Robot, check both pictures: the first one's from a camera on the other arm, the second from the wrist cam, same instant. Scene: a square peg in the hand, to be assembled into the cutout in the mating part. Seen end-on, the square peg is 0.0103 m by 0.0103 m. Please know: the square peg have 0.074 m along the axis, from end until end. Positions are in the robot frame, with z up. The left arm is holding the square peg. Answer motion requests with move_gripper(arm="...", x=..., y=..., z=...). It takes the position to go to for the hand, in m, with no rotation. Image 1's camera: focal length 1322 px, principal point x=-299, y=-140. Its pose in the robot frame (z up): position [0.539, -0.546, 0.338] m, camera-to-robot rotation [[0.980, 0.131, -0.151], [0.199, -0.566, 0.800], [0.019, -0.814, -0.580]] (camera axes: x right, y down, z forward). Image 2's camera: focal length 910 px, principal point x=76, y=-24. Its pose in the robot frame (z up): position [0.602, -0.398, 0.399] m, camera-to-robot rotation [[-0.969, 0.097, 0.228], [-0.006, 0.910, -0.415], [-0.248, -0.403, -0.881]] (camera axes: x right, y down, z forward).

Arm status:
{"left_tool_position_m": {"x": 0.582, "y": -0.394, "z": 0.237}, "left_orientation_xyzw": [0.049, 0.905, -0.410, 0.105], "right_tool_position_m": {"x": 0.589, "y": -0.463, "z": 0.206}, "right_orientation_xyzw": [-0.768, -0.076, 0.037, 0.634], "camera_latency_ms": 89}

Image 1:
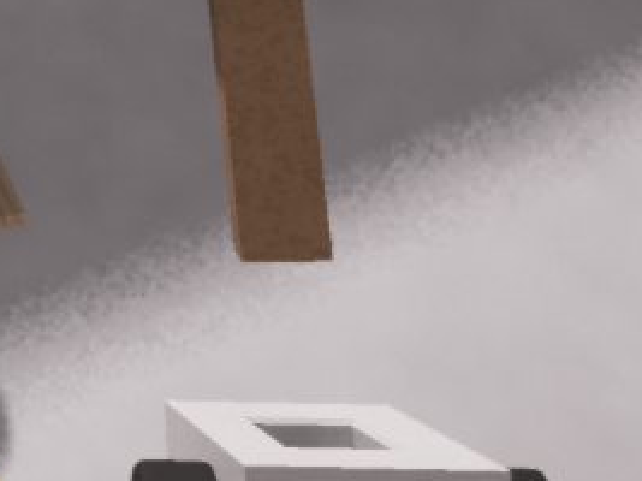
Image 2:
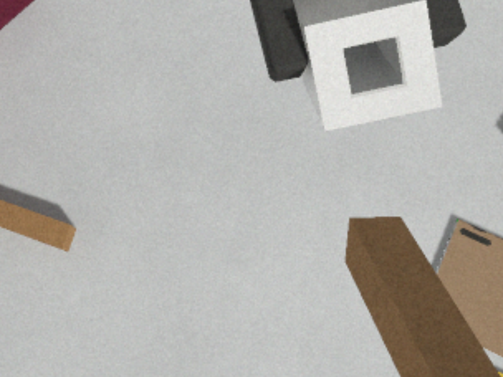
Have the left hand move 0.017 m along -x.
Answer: move_gripper(arm="left", x=0.565, y=-0.394, z=0.237)

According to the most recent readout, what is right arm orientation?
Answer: [-0.768, -0.076, 0.037, 0.634]

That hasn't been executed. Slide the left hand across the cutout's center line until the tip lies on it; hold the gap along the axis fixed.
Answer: move_gripper(arm="left", x=0.576, y=-0.417, z=0.258)
